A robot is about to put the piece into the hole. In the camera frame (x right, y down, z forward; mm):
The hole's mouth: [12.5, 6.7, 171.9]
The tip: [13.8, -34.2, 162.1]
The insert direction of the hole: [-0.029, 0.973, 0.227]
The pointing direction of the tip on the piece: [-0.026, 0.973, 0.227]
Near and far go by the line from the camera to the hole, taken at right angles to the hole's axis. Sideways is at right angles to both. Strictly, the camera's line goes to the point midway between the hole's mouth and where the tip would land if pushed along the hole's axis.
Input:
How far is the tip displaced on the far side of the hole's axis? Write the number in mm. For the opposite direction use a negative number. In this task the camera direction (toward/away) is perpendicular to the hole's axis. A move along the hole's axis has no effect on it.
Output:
-0.2
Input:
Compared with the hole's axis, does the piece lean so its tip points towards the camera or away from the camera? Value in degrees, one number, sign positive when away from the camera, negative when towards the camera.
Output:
0
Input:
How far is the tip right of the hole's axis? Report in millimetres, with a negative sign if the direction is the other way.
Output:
+0.1
